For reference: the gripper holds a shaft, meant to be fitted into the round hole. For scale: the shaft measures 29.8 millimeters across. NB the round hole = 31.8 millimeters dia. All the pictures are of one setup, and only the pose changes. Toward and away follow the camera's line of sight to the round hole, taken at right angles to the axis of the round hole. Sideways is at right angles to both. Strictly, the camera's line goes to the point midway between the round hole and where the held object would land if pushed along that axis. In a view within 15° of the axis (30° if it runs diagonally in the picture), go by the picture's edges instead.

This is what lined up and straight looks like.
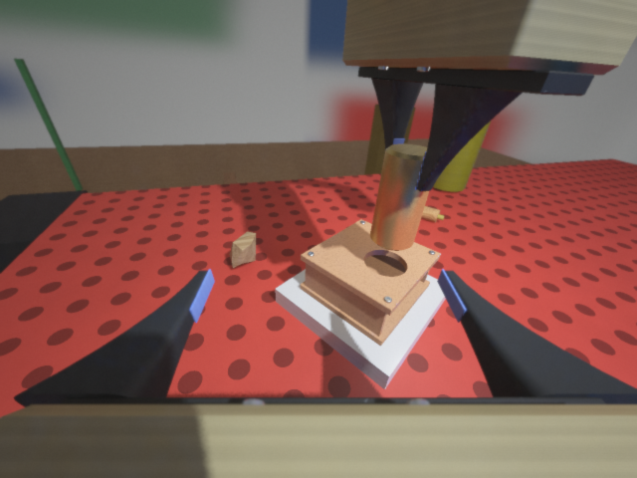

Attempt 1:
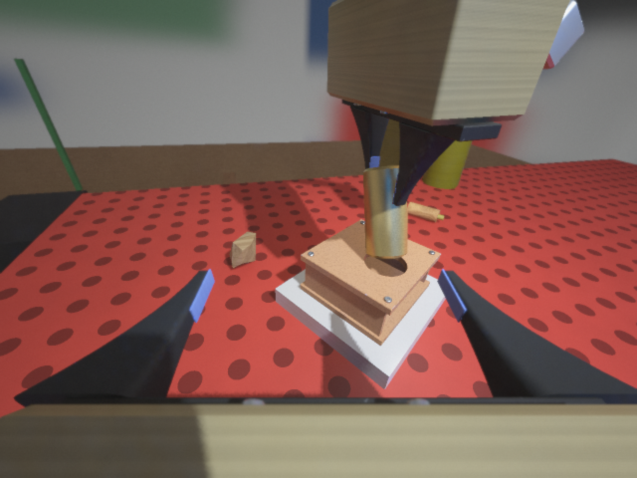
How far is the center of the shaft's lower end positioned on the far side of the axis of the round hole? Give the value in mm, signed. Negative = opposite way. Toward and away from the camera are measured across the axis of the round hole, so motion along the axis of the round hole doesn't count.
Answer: 2.2
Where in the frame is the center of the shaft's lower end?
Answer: (386, 254)
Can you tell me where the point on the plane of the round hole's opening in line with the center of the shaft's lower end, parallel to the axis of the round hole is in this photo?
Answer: (384, 260)
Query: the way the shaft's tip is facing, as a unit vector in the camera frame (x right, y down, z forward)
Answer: [0.06, 0.99, 0.14]

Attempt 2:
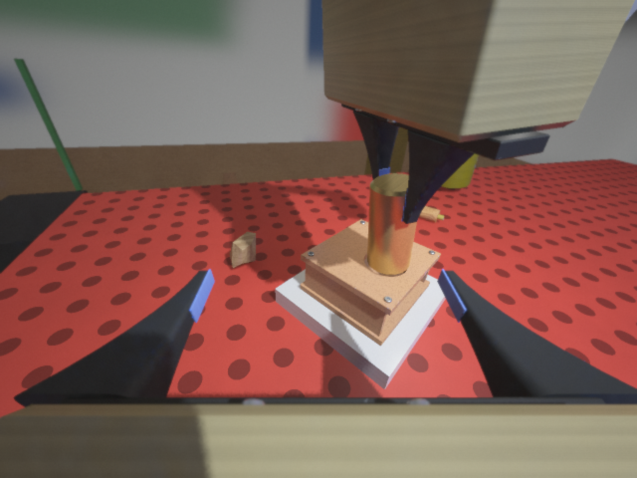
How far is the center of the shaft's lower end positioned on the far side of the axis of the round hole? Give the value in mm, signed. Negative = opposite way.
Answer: -3.3
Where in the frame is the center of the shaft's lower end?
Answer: (387, 262)
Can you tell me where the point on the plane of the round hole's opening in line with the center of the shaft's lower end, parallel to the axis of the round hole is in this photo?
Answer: (387, 265)
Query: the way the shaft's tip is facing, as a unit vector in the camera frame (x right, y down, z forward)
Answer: [0.08, 0.82, 0.57]

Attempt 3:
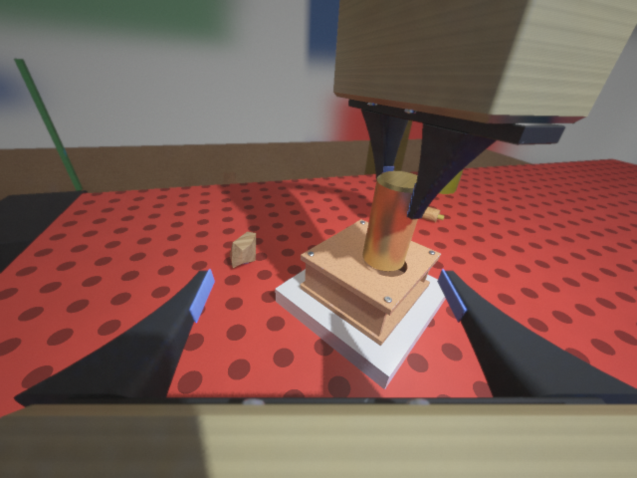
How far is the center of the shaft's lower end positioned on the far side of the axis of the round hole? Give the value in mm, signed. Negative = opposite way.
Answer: -1.8
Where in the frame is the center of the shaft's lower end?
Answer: (382, 259)
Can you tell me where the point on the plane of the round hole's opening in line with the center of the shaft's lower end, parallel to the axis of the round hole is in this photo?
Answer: (381, 262)
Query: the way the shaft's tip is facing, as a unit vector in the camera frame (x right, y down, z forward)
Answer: [-0.05, 0.82, 0.57]

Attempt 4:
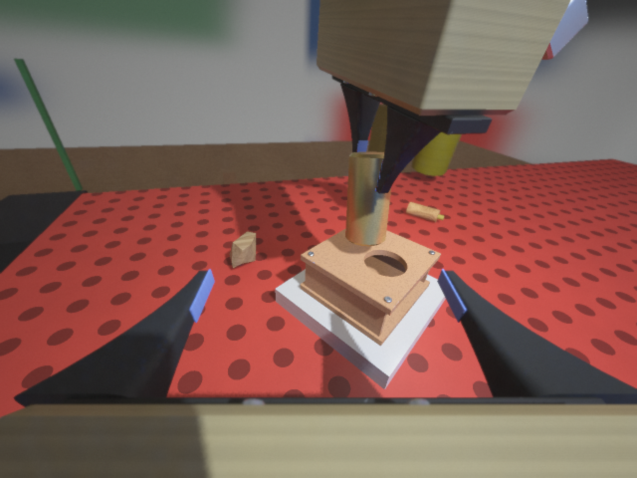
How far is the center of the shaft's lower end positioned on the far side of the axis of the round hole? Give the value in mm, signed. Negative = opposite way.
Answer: 6.8
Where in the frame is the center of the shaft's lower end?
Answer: (365, 239)
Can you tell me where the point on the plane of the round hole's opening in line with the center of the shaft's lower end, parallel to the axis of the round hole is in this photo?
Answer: (362, 252)
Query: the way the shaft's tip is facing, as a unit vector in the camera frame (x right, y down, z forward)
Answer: [0.00, 0.93, 0.36]
